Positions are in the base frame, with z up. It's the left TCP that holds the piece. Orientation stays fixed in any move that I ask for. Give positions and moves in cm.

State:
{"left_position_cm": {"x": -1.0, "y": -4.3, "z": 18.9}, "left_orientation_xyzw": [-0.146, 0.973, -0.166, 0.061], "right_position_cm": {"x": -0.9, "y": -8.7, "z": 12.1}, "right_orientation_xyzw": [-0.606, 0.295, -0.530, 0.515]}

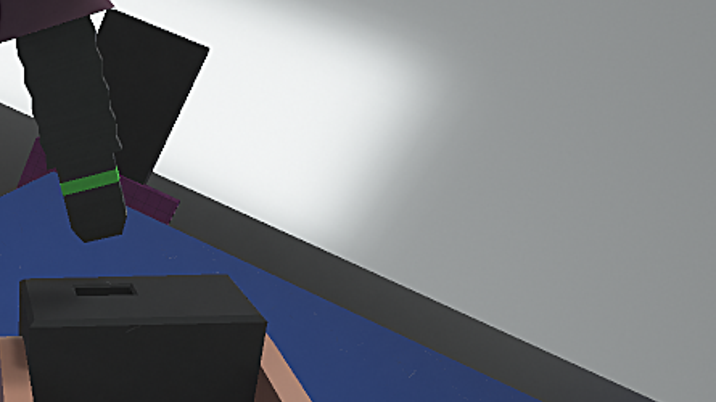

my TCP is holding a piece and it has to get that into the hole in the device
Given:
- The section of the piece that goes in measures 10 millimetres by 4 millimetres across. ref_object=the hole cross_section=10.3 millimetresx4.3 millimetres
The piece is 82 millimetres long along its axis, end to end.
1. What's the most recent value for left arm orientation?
[-0.146, 0.973, -0.166, 0.061]

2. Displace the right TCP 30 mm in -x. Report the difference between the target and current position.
{"x": -3.0, "y": 0.0, "z": 0.0}
